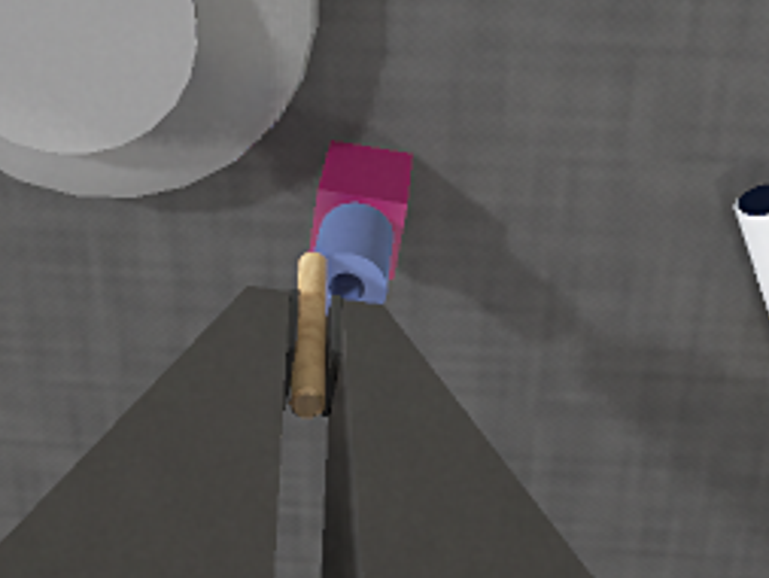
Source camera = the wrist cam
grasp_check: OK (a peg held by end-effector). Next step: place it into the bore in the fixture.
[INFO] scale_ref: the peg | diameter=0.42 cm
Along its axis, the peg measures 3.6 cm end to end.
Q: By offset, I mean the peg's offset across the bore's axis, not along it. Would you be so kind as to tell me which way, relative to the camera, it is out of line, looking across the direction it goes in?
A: Toward the camera
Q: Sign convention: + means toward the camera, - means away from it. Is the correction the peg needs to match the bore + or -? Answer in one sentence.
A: The correction is -.
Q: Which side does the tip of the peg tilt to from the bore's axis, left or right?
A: Left
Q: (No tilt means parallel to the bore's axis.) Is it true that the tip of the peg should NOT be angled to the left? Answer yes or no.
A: yes
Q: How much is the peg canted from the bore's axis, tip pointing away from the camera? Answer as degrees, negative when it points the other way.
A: 6.5
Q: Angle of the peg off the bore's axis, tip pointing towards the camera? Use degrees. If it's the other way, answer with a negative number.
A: -6.5
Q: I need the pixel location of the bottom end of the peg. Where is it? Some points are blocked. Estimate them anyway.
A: x=313, y=263
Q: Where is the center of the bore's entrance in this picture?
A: x=346, y=288
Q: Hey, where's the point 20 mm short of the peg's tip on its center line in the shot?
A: x=310, y=333
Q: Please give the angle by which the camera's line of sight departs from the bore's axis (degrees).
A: 34.2
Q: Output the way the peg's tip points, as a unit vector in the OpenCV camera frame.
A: [-0.05, -0.32, 0.95]
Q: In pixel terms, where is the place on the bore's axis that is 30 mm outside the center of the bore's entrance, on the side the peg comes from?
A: x=322, y=421
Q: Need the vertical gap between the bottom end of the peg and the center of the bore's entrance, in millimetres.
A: 1.2
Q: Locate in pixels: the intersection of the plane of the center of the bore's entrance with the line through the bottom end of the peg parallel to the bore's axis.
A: x=314, y=258
